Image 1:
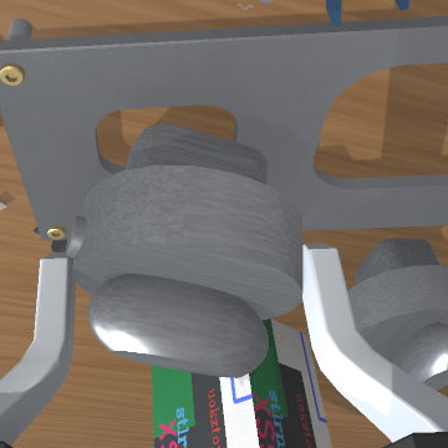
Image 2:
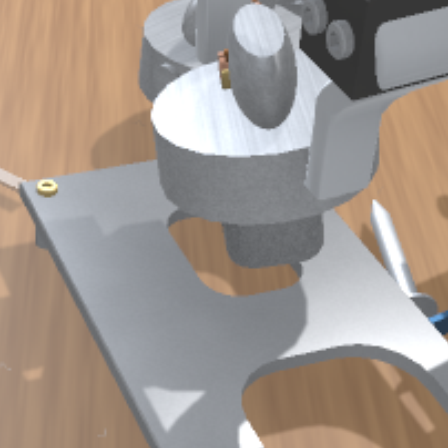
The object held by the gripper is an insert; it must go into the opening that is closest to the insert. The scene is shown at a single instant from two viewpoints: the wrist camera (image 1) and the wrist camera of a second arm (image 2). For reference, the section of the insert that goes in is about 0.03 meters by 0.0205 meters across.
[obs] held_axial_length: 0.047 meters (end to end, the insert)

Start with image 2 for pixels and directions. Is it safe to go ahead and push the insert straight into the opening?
No. Swing the insert's tail end 13.2° right and 2.1° closer to the camera, pivoting on its leading end. Twist it 19.5° counterclockwise, as seen from its tail end. Shift the insert 7.3 mm left and 3.1 mm farther from the camera. Then push it straight in.
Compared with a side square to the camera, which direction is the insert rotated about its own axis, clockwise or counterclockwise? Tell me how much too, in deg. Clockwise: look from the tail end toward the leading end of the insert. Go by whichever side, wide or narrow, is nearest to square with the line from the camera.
counterclockwise, 5.7°
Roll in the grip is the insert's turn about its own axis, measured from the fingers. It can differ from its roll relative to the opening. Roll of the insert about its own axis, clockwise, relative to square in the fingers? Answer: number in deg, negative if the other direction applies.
+18.7
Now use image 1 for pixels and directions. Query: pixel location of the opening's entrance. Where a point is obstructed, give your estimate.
[166, 144]
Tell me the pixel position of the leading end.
[196, 157]
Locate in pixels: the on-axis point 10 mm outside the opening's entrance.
[168, 175]
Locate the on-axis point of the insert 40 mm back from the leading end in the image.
[179, 329]
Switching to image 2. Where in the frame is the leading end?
[269, 229]
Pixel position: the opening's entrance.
[233, 245]
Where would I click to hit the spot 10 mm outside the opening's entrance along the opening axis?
[240, 210]
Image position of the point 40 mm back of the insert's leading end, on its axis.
[260, 61]
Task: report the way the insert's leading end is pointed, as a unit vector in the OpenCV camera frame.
[0.20, 0.75, 0.63]
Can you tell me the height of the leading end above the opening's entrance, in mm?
8.6 mm
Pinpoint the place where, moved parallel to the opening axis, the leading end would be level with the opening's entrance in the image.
[262, 259]
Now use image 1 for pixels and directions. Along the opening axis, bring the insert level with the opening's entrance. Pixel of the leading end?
[193, 130]
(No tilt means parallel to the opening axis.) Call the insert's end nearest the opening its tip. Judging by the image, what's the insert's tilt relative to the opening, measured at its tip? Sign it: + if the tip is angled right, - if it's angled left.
9.6°
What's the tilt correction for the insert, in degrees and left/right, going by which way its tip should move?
9.6° left
